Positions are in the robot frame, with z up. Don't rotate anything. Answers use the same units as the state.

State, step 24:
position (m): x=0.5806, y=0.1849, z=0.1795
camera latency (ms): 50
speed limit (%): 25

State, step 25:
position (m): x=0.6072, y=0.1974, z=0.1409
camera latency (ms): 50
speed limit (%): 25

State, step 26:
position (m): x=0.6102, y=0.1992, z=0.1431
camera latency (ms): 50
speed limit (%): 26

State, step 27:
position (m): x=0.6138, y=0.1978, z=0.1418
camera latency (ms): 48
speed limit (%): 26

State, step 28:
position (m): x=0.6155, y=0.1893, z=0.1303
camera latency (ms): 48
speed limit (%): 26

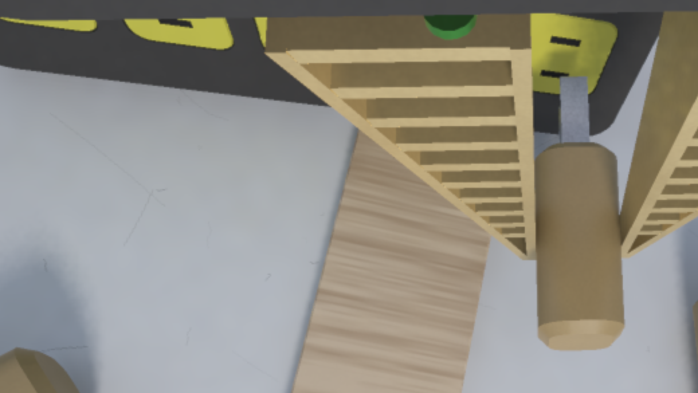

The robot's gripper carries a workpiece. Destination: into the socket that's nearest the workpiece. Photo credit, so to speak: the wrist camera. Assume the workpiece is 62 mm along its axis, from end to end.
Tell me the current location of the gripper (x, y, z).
x=0.6155, y=0.1893, z=0.1303
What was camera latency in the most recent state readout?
48 ms
